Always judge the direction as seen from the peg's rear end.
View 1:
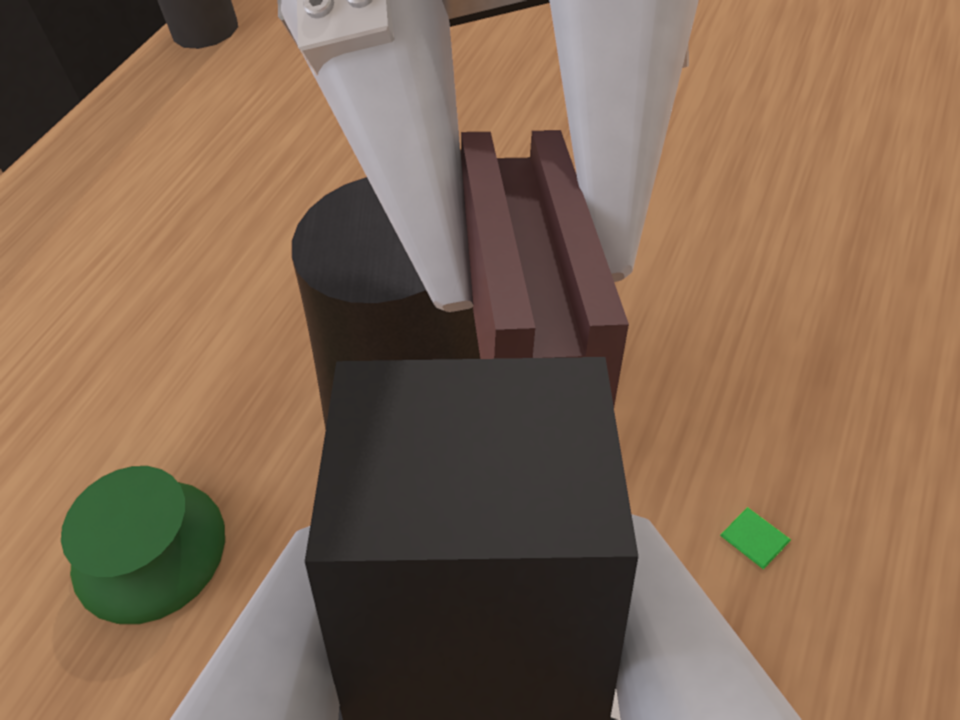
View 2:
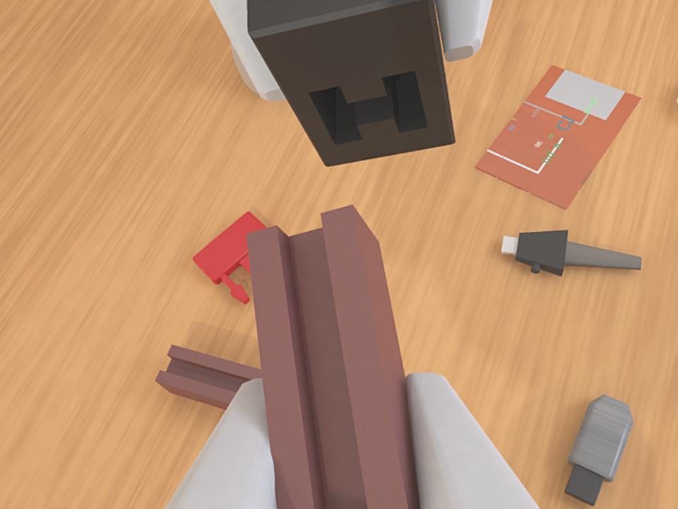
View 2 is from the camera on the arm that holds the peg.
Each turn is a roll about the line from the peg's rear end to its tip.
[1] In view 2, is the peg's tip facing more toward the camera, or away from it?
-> Away
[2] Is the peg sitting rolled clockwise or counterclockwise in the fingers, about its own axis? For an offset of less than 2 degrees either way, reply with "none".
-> Counterclockwise
